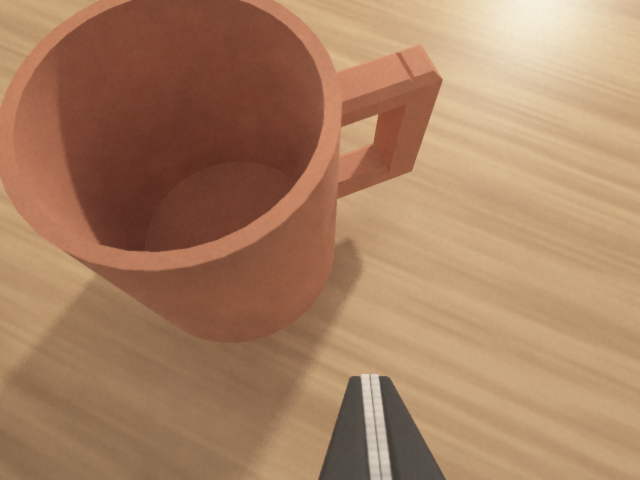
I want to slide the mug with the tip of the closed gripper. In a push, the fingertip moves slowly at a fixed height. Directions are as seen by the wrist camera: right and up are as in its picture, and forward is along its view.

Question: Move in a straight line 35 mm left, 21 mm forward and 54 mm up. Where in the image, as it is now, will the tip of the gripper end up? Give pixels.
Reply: [232, 170]

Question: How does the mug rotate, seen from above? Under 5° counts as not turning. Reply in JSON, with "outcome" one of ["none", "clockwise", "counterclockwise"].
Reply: {"outcome": "none"}
